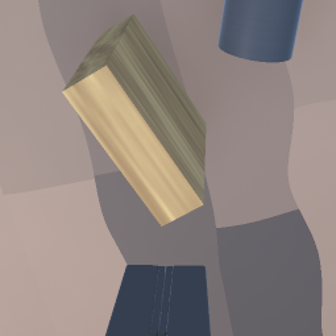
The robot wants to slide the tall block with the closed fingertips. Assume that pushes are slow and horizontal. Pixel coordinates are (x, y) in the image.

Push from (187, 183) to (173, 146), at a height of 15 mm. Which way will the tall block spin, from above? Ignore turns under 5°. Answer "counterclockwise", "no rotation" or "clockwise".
no rotation
